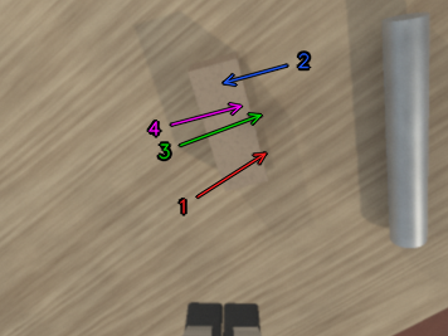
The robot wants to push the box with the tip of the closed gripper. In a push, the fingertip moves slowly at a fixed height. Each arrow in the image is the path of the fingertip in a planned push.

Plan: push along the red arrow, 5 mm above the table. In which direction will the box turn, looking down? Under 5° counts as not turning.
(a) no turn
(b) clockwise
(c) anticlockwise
c

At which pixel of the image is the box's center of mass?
[230, 123]

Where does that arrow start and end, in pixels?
From [197, 196] to [265, 153]
